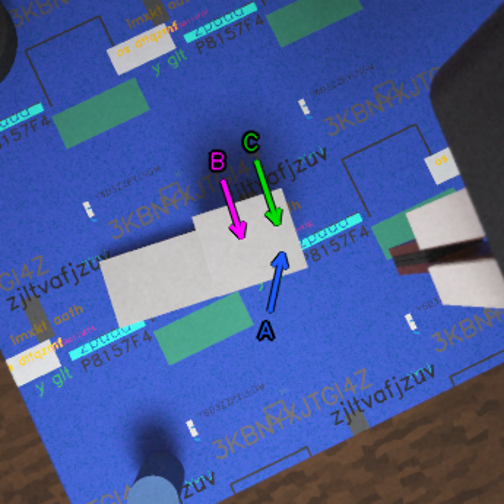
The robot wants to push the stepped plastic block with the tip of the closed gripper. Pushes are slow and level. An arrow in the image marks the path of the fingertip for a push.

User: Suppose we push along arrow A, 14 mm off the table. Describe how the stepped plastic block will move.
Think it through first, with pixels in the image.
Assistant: The push goes from (270, 310) to (282, 254).
In the image, it goes mostly up.
The center of mass is at (231, 253).
The push's line passes right of the center of mass.
Pushing up, right of the center of mass, turns it counterclockwise.
Answer: It slides, and turns counterclockwise by about 25° (seen from above).
